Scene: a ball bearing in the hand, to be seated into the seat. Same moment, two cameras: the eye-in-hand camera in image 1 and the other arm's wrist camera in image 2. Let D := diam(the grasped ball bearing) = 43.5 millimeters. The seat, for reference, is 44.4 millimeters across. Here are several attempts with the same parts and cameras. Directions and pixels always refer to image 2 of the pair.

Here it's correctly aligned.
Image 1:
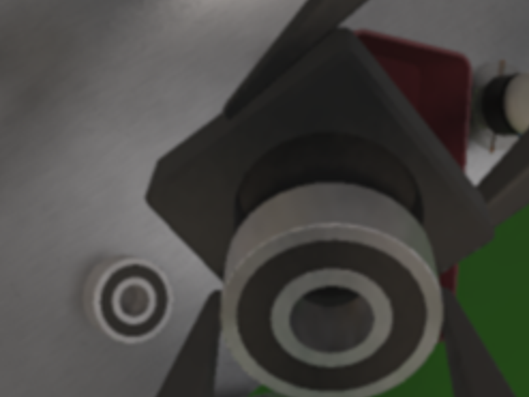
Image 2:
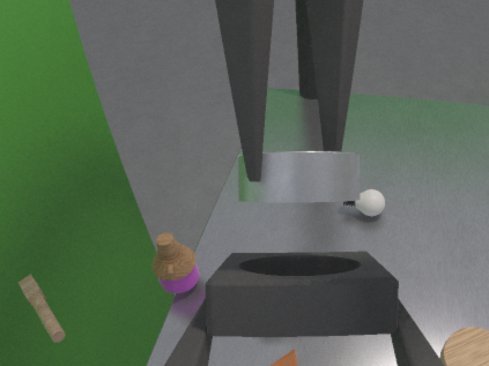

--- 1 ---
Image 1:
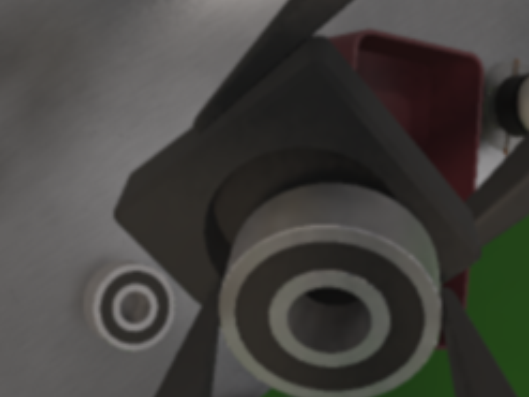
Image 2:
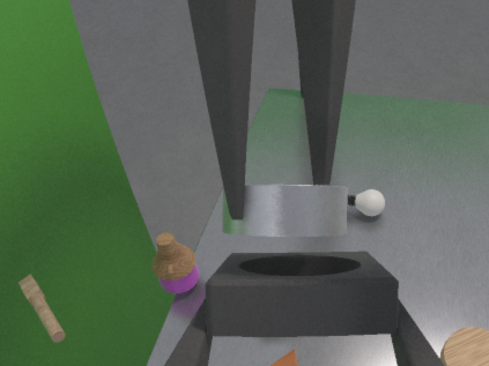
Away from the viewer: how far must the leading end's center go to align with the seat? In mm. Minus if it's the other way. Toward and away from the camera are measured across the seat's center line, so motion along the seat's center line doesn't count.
+4
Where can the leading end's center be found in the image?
(284, 232)
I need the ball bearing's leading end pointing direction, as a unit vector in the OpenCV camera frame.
[-0.01, 1.00, -0.04]
